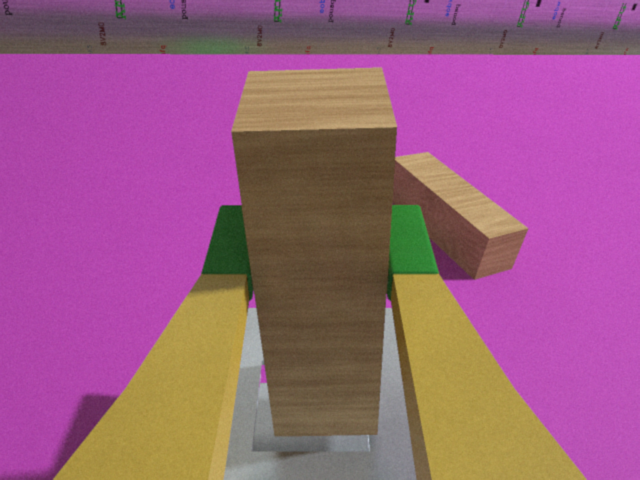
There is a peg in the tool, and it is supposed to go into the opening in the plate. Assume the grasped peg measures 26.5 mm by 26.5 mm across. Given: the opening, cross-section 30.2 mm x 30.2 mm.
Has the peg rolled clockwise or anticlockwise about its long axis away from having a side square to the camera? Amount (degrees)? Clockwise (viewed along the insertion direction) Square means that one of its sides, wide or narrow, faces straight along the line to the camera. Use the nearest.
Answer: 1° clockwise

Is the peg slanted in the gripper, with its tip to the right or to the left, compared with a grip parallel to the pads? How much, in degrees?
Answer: 2° right

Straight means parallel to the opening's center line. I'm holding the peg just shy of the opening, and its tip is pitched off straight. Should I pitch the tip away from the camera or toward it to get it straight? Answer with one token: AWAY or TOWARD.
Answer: TOWARD

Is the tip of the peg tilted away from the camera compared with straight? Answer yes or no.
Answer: yes

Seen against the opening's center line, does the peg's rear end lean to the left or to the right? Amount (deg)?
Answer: 2° left

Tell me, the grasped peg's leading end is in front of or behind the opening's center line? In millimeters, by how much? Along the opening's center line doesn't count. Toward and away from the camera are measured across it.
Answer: 1 mm behind
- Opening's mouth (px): (311,402)
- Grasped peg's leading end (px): (325,392)
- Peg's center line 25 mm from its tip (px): (323,330)
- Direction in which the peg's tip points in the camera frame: [0.03, 0.79, 0.61]
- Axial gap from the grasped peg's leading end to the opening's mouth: 3 mm
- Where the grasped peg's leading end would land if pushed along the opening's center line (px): (325,399)
